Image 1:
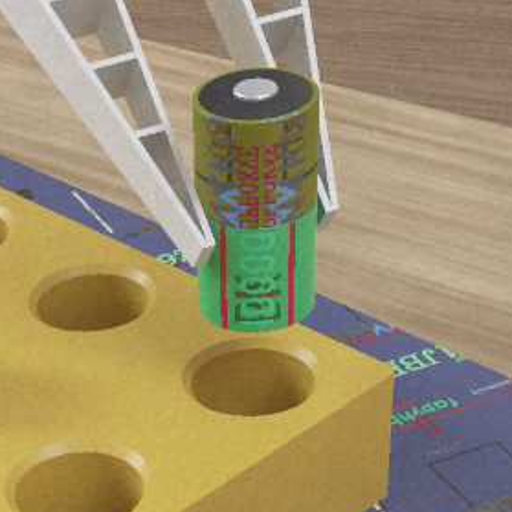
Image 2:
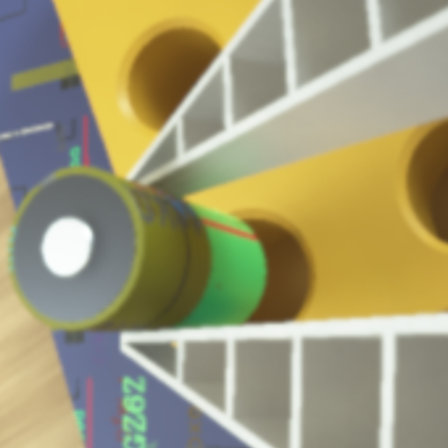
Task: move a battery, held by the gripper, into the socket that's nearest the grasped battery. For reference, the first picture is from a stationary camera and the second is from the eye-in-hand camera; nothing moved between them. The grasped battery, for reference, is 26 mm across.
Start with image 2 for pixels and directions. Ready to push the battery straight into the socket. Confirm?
Yes. It's lined up and straight, so slide it straight in.
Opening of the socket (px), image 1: (252, 375)
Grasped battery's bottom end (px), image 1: (255, 302)
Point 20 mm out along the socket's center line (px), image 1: (251, 301)
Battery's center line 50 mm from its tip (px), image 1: (255, 93)
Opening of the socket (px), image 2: (248, 278)
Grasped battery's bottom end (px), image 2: (208, 273)
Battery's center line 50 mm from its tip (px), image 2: (70, 247)
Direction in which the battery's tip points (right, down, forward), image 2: [0.59, 0.00, 0.81]
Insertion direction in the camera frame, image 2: [0.59, 0.01, 0.81]
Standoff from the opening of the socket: 19.8 mm
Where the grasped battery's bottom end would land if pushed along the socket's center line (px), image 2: (245, 281)
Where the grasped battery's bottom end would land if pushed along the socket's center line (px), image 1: (256, 376)
